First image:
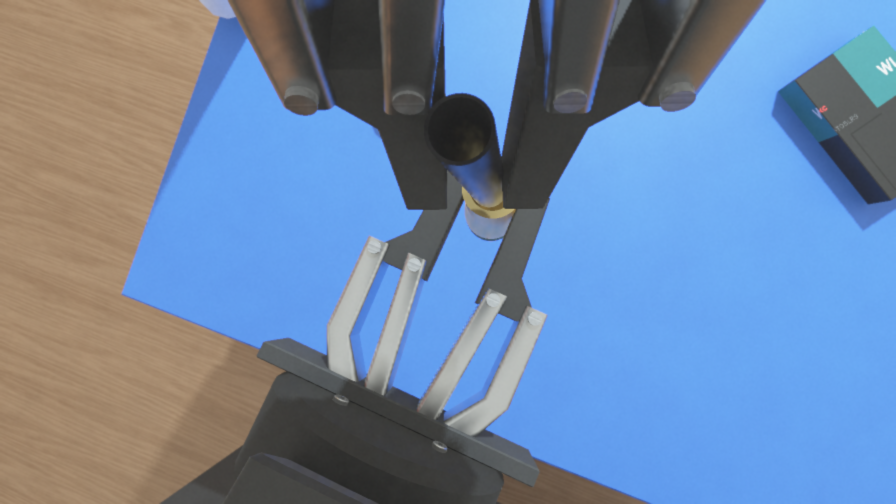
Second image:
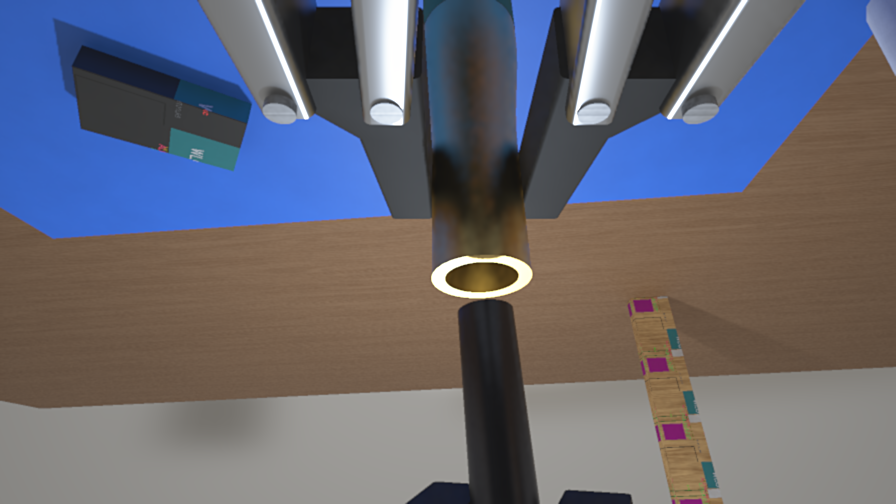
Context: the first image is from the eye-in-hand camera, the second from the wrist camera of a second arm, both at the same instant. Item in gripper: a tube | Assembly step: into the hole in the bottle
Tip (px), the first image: x=489, y=190
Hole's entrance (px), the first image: x=492, y=187
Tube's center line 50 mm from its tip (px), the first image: x=474, y=159
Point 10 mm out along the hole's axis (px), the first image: x=492, y=182
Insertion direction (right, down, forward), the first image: [0.08, 0.02, 1.00]
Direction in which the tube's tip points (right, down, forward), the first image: [0.14, -0.02, 0.99]
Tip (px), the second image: x=485, y=311
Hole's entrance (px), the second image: x=481, y=278
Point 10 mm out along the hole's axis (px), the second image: x=484, y=328
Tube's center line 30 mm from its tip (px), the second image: x=504, y=499
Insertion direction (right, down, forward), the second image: [-0.02, -0.88, 0.47]
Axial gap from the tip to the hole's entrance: 7.6 mm
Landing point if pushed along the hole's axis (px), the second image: x=483, y=273
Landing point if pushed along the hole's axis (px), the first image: x=489, y=194
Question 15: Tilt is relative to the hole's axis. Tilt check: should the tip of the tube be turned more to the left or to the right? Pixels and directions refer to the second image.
right
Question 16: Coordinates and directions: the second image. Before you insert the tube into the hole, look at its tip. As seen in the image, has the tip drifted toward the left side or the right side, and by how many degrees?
The left side, 2 degrees
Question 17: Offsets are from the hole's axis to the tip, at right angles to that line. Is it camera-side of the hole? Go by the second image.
Yes.
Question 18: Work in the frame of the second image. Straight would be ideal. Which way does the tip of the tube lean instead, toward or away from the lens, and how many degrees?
Away from the lens, 3°
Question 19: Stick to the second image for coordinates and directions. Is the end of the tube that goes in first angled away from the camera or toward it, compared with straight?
away
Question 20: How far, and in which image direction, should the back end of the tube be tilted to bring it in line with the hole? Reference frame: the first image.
3° to the right
